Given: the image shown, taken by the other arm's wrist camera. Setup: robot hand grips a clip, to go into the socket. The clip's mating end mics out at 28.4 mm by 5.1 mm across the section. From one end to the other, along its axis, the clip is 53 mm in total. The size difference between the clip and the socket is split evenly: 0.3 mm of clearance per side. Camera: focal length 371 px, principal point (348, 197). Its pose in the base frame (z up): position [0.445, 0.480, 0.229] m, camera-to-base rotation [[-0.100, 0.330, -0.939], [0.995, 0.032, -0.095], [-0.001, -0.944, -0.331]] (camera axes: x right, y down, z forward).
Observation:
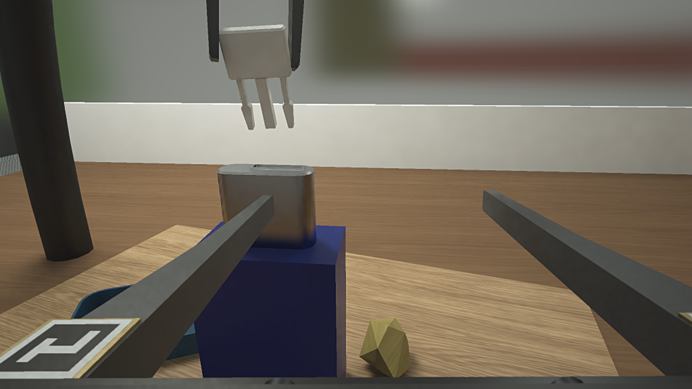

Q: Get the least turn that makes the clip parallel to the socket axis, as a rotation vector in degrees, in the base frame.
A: [-1, -20, 0]
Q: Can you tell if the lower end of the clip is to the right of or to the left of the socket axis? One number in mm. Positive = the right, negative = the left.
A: -2.1
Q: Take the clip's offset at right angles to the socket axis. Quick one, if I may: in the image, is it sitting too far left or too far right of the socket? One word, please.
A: left
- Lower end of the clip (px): (271, 126)
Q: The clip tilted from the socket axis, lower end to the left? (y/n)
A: No
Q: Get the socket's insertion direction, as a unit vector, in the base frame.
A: [0.00, 0.00, -1.00]
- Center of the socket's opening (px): (277, 166)
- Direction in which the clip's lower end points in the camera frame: [0.06, 0.78, 0.63]
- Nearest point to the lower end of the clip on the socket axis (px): (275, 126)
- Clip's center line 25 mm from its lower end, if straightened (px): (268, 80)
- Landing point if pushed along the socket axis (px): (274, 166)
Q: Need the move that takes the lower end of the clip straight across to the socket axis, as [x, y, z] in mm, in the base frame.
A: [-0.2, 2.2, 0.0]
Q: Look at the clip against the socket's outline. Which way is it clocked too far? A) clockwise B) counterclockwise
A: B
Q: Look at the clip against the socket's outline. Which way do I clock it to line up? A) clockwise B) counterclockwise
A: A
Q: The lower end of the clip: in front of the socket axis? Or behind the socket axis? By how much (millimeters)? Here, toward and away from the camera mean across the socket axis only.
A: Hard to tell from this view: somewhere between 4.0 mm in front and 6.0 mm behind. A closer look or another angle would help.
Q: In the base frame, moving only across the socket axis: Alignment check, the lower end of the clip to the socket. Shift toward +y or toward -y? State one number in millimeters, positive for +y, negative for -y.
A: 2.2
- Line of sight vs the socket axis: 76°
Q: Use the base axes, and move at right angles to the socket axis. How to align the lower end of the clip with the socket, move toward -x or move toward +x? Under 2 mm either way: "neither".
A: neither
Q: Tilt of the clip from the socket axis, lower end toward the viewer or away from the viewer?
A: Away
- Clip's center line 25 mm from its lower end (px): (262, 84)
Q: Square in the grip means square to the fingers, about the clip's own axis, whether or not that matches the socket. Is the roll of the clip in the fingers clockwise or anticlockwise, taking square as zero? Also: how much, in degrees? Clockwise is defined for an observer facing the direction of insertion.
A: Clockwise, 17°
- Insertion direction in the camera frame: [0.00, 0.94, 0.33]
